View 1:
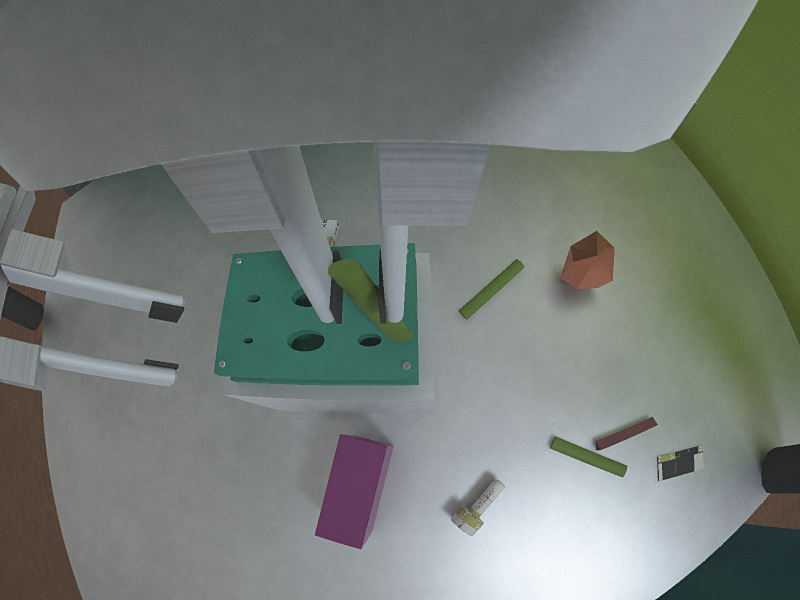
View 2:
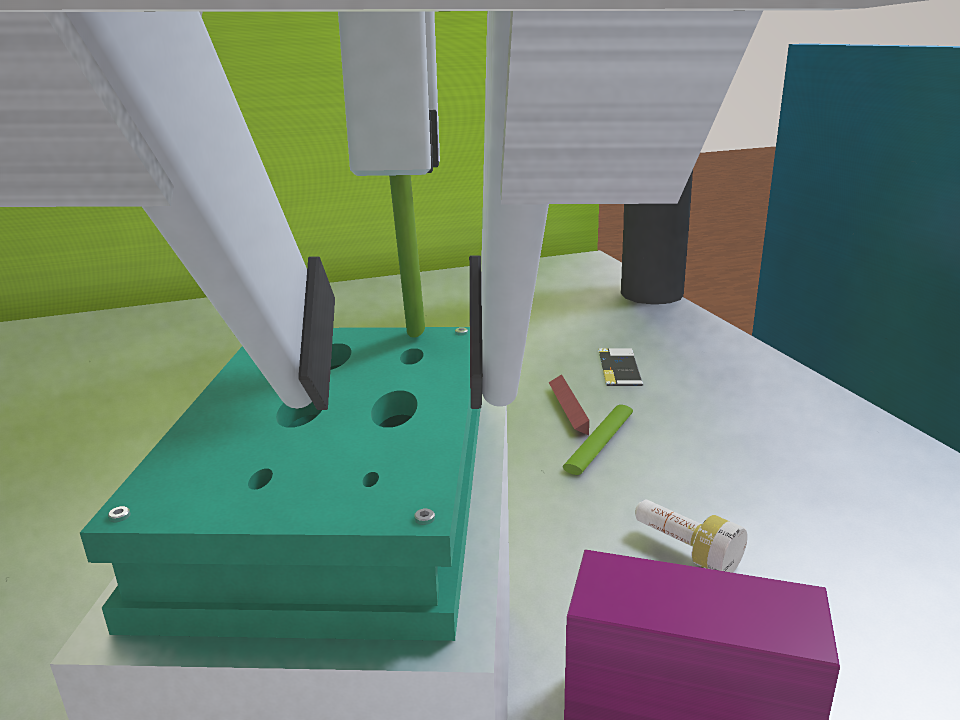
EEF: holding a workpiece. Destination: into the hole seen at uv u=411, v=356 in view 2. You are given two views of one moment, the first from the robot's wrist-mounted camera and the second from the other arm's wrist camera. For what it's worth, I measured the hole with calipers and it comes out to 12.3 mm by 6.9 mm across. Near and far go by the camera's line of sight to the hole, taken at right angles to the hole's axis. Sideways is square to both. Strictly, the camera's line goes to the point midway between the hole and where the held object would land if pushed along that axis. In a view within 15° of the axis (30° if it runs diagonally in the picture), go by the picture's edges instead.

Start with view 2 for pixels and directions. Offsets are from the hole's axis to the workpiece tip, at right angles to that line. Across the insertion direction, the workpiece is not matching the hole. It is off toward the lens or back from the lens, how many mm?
Back from the lens, 16.0 mm.
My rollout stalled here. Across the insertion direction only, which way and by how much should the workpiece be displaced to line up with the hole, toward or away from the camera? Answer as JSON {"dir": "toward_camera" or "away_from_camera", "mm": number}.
{"dir": "toward_camera", "mm": 16.0}
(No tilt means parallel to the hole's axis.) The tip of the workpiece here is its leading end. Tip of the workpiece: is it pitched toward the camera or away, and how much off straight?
Away, 10°
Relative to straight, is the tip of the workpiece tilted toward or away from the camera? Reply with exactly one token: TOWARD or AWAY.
AWAY
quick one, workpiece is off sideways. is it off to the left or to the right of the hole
to the right
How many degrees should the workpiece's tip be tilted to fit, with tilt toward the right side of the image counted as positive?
-2°
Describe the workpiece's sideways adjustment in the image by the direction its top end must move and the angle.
Right, 2°
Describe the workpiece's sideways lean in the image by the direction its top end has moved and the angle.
Left, 2°
